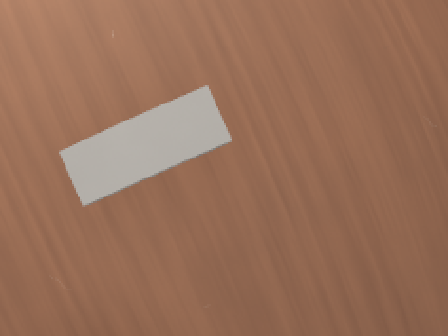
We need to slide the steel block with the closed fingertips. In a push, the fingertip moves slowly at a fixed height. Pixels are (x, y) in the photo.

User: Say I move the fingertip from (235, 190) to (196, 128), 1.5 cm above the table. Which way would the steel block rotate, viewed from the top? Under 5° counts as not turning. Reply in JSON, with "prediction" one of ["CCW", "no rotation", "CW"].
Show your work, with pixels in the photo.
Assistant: In the photo, it goes mostly up.
The center of mass is at (146, 146).
The push's line passes right of the center of mass.
Pushing up, right of the center of mass, turns it counterclockwise.
Answer: {"prediction": "CCW"}
